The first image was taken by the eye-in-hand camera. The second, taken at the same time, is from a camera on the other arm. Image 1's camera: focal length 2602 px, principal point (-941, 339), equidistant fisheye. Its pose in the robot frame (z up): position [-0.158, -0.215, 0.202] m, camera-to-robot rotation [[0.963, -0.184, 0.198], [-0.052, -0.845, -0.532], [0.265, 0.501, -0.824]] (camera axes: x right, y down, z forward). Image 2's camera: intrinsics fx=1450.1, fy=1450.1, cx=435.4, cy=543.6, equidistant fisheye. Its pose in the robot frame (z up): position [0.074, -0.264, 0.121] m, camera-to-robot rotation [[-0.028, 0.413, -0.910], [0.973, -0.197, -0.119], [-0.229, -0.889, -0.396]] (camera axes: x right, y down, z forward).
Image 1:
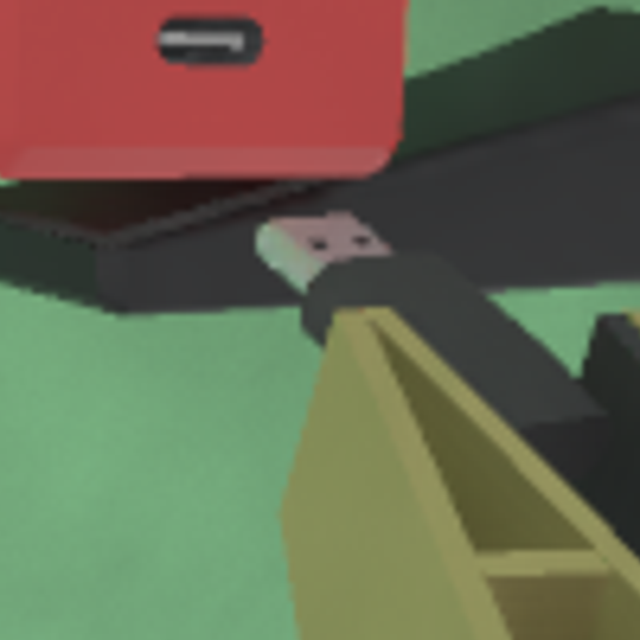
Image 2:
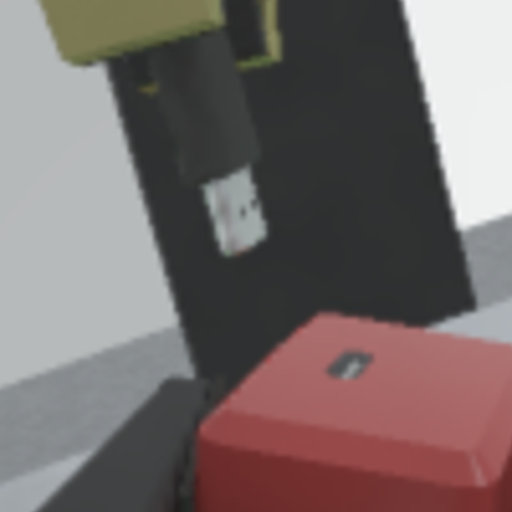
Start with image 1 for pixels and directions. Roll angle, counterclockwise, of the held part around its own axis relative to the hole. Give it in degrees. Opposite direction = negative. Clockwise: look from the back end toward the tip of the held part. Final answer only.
2
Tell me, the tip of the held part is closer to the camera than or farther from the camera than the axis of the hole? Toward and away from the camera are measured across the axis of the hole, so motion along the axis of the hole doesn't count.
Farther
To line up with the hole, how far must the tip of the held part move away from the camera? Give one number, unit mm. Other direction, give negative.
-2
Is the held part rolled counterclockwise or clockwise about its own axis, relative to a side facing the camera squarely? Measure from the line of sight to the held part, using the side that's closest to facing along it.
Counterclockwise
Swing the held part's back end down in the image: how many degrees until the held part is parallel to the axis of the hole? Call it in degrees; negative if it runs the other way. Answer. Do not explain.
-21
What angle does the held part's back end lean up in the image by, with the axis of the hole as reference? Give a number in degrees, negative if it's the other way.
-21
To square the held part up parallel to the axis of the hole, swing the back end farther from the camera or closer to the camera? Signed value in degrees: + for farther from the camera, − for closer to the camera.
-4
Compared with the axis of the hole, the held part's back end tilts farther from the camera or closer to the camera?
Farther
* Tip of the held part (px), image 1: (303, 232)
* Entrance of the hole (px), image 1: (211, 40)
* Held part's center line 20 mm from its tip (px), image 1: (502, 409)
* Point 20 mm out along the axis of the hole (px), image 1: (419, 71)
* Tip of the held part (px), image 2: (245, 245)
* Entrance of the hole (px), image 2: (350, 364)
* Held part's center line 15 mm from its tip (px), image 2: (200, 88)
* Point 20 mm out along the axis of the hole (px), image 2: (373, 151)
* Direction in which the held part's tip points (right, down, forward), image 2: [0.24, 0.90, 0.36]
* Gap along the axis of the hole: 10 mm
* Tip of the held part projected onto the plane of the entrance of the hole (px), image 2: (237, 347)
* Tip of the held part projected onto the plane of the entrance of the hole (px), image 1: (206, 209)
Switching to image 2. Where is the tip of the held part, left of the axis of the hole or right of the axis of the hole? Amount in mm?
Left, 11 mm
